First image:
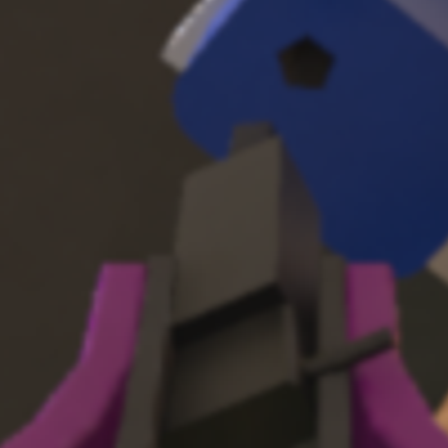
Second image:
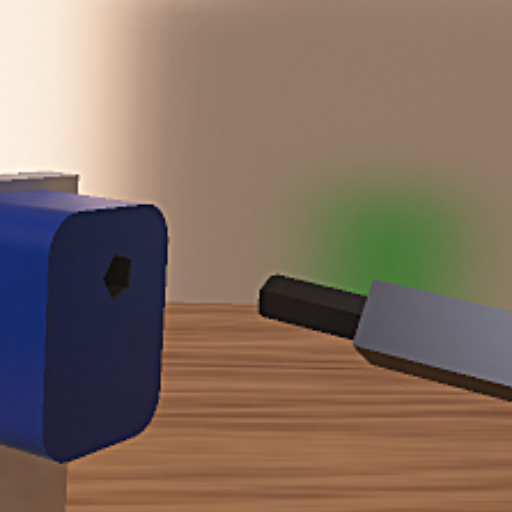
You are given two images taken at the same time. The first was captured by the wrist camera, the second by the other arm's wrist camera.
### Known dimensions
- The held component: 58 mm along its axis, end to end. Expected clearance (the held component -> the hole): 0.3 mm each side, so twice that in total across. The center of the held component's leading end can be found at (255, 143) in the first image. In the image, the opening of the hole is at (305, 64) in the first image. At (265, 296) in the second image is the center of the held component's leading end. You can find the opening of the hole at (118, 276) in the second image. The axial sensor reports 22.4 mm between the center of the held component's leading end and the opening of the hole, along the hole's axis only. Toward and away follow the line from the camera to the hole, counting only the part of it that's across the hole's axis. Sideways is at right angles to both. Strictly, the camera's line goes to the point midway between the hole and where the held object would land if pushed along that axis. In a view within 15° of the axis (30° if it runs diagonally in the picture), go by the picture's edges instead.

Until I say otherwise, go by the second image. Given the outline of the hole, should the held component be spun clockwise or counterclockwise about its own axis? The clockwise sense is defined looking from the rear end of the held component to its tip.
counterclockwise
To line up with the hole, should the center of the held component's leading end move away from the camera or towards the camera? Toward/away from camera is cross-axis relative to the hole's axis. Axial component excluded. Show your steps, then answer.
The second image: tip at (265, 296), hole at (118, 276)
The first image: tip at (255, 143), hole at (305, 64)
Let g be the gap along the axis, d the offset away from the second image's camera, and s the offset downward in the second image
s ≈ -0.9 mm
In the second image it looks 17.3 mm out along the axis: 0.81 g + 0.59 d = 17.3
In the first image it looks 8.3 mm out along the axis: 0.34 g - 0.82 d + 0.46 s = 8.3
Solving: g = 22.3 mm, d = -1.4 mm
Answer: away
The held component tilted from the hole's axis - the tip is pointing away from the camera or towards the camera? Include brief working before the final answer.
Tip at (265, 296)
20 mm back along its center line: (429, 337)
If it were straight, that would be at (425, 324)
The difference has a component of 8.3 px away from the camera
At about 3.35 px/mm, that's 8.3 / 3.35 = 2.5 mm
Its rear end leans asin(2.5 / 20) = 7° that way, so its tip points towards the camera
Answer: towards
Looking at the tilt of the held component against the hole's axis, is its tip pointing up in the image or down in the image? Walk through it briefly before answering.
Tip at (265, 296)
20 mm back along its center line: (429, 337)
If it were straight, that would be at (425, 324)
The difference has a component of 11.4 px down in the image
At about 9.16 px/mm, that's 11.4 / 9.16 = 1.2 mm
Its rear end leans asin(1.2 / 20) = 3° that way, so its tip points up in the image
Answer: up
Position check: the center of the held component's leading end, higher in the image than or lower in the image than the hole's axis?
higher
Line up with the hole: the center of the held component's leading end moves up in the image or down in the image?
down
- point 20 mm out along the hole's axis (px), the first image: (276, 133)
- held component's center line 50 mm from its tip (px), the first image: (241, 381)
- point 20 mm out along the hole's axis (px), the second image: (251, 301)
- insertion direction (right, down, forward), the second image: [-0.83, -0.15, 0.53]
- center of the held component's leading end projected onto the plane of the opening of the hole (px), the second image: (114, 268)
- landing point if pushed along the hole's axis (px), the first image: (290, 64)
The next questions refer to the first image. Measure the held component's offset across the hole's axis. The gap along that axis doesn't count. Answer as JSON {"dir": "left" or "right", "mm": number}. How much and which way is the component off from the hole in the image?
{"dir": "left", "mm": 1.4}
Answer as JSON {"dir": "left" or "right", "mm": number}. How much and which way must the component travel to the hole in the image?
{"dir": "right", "mm": 1.4}
